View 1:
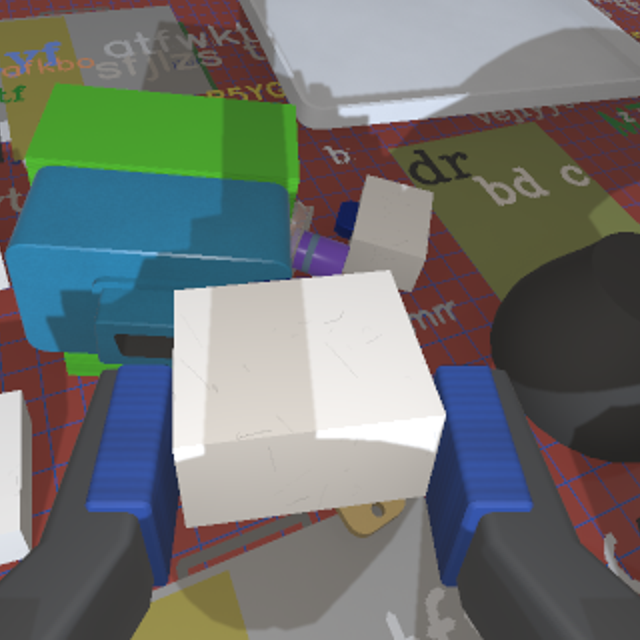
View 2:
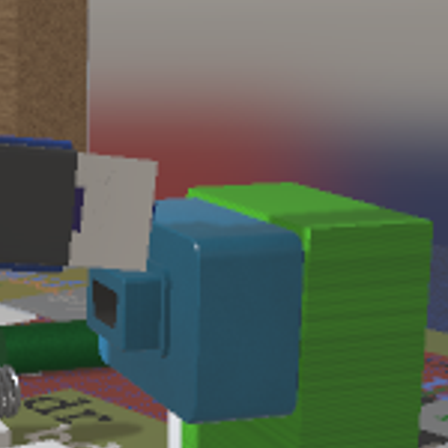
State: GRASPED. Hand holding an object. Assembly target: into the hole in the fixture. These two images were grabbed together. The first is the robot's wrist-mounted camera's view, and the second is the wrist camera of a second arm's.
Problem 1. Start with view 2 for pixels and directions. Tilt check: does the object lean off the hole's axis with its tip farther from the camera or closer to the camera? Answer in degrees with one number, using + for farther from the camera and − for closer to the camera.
7

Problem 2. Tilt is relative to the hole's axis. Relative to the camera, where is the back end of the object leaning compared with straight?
Toward the camera

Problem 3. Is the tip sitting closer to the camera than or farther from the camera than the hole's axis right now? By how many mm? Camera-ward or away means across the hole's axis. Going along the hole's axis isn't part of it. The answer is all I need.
27.4 mm closer

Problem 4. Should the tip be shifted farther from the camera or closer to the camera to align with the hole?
Farther
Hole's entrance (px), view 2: (104, 304)
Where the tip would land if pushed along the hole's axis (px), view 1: (278, 286)
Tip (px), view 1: (278, 291)
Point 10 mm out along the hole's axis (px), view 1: (147, 393)

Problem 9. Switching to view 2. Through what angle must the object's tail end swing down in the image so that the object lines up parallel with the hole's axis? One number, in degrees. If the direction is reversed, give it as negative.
8
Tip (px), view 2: (140, 215)

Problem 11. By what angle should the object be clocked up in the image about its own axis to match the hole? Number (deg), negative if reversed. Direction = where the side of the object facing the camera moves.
-6

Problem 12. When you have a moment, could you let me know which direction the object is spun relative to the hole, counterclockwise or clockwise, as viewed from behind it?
Counterclockwise
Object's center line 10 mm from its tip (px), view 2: (95, 211)
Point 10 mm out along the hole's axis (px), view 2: (60, 307)
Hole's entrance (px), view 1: (153, 347)
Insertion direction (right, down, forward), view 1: [-0.02, -0.68, 0.74]
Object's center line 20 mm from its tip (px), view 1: (294, 384)
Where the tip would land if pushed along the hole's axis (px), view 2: (145, 215)
